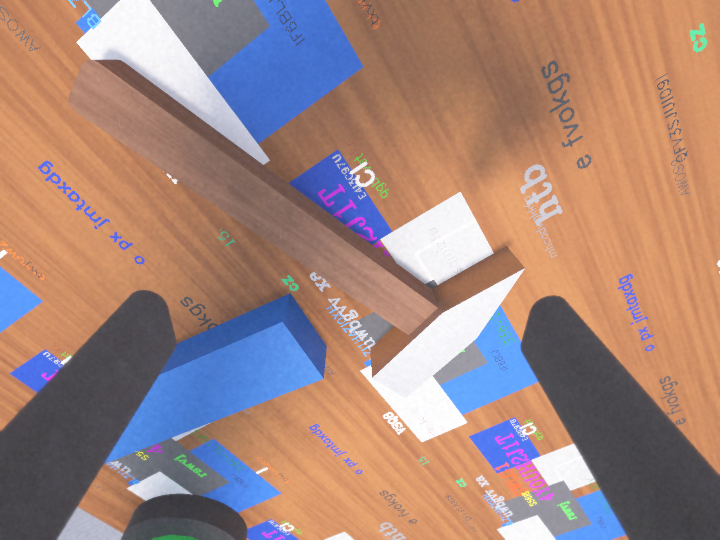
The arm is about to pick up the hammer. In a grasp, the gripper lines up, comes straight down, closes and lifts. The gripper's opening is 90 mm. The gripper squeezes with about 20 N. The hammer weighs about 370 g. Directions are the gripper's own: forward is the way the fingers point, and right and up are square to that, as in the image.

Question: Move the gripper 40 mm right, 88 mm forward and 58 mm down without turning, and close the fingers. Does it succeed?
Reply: Yes

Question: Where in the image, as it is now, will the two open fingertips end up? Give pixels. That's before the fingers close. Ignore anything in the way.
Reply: [341, 313] and [510, 316]

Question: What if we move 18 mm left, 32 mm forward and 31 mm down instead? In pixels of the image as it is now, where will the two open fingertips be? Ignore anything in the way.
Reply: [178, 336] and [424, 339]

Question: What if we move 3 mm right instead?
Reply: [188, 320] and [535, 324]

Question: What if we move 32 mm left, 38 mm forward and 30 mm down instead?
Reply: [145, 326] and [383, 328]

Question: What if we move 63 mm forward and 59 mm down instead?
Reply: [254, 345] and [445, 347]

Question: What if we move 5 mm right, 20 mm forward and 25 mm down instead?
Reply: [230, 346] and [498, 349]

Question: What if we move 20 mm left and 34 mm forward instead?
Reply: [155, 259] and [425, 263]
